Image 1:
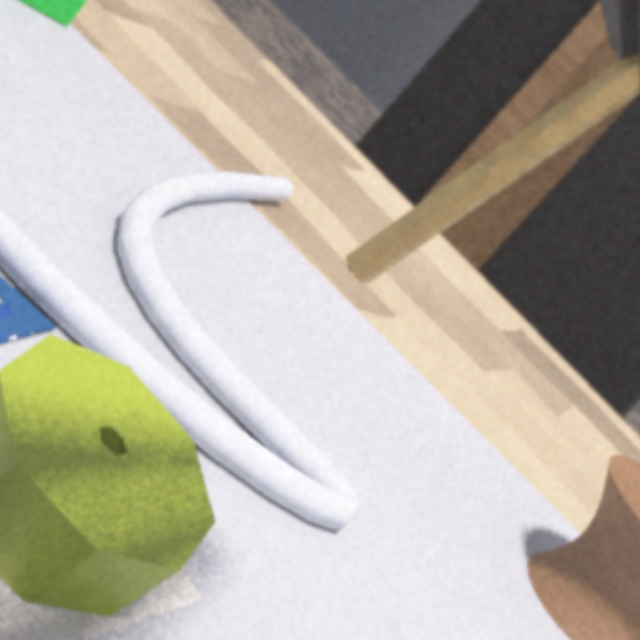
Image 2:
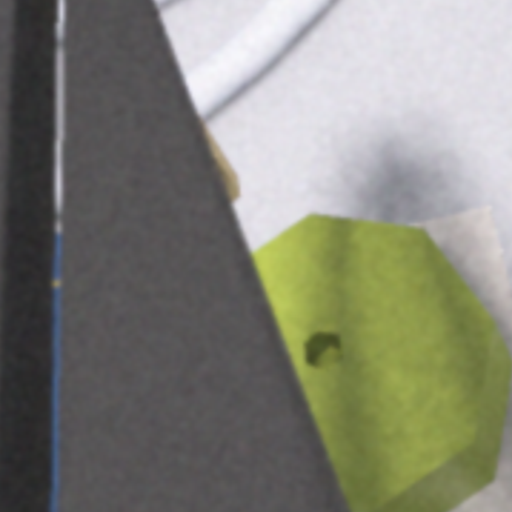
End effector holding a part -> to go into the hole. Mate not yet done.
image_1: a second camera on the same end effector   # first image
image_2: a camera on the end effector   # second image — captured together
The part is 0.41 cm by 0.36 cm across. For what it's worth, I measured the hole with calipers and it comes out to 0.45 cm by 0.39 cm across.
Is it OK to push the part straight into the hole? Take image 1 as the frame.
Yes. It's lined up and straight, so push it straight in.
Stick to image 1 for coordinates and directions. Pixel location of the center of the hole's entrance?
(114, 439)
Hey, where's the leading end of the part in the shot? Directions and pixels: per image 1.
(355, 270)
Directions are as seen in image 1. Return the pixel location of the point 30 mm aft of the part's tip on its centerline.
(564, 123)
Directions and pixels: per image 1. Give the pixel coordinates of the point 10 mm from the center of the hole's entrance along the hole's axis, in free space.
(174, 397)
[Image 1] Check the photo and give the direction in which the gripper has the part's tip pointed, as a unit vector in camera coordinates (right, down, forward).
[-0.82, 0.53, 0.23]
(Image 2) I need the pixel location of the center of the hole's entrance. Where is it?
(322, 349)
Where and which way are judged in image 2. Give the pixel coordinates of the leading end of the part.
(222, 191)
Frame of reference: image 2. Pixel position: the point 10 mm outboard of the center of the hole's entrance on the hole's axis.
(298, 312)
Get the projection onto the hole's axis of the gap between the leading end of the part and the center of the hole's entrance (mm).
38.4 mm
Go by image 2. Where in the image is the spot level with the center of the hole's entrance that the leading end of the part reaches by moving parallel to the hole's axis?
(323, 348)
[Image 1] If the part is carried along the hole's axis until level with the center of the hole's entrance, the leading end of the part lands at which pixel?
(114, 440)
